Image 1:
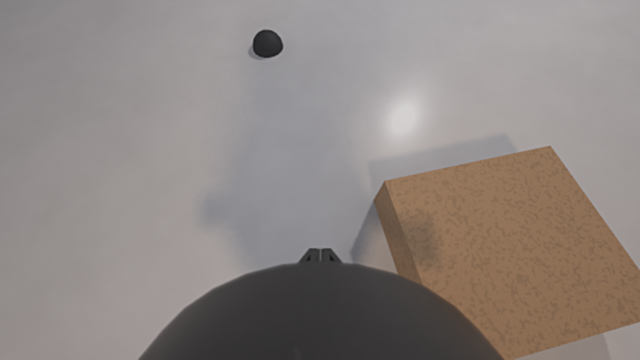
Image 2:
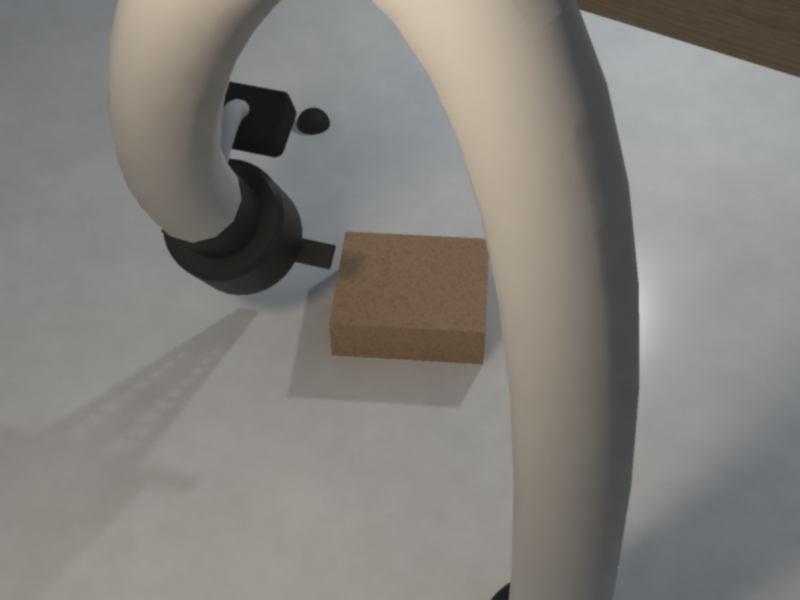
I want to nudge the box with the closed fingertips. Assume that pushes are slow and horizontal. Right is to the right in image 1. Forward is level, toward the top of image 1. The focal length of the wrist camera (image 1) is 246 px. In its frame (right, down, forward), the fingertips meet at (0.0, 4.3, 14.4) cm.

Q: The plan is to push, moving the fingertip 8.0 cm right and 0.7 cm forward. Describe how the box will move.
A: It slides along with almost no turn.
